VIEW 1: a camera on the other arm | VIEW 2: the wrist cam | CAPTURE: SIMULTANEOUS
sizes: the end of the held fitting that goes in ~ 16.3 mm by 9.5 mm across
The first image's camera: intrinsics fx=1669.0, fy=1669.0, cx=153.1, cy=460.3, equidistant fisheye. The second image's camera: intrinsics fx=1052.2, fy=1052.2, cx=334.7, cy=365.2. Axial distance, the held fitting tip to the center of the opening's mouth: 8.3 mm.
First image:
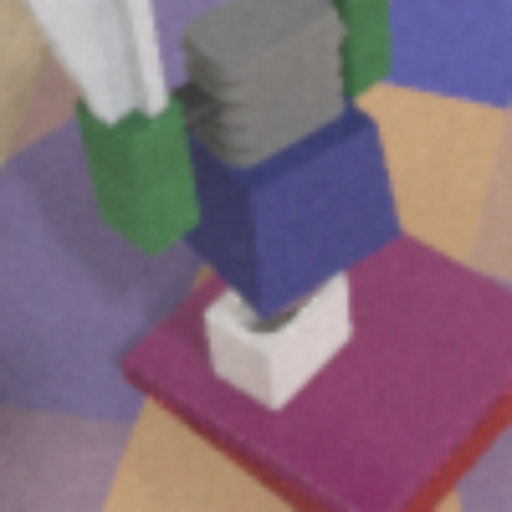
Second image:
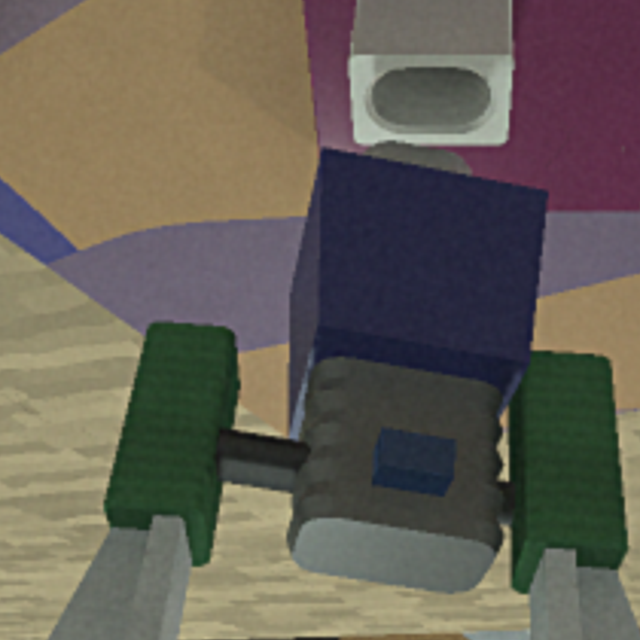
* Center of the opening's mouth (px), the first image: [276, 296]
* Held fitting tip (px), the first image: [289, 286]
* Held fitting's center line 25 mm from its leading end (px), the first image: [277, 185]
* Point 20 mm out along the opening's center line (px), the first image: [266, 220]
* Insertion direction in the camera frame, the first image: [0.13, 0.56, 0.82]
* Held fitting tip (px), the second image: [414, 170]
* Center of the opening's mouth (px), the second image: [430, 101]
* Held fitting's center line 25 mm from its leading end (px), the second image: [406, 304]
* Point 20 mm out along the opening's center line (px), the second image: [425, 200]
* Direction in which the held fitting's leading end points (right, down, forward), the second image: [0.08, -0.79, 0.61]
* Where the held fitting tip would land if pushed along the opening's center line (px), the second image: [416, 131]
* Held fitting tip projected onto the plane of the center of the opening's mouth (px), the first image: [292, 317]
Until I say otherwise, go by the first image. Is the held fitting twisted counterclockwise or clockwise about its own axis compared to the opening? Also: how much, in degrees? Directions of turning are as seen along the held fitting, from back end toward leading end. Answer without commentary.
14 degrees clockwise
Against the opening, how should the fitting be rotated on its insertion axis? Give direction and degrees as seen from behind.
Anticlockwise 14°
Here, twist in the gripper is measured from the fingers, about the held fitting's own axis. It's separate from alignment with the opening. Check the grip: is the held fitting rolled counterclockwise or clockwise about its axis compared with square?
Clockwise
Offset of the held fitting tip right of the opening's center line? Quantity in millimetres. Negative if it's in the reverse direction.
2.5
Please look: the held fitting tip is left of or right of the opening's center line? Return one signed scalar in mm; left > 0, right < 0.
-2.5
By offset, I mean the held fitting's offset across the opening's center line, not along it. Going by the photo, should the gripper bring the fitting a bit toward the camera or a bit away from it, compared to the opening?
A bit away from the camera, 5.1 mm.
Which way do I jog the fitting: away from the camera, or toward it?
away
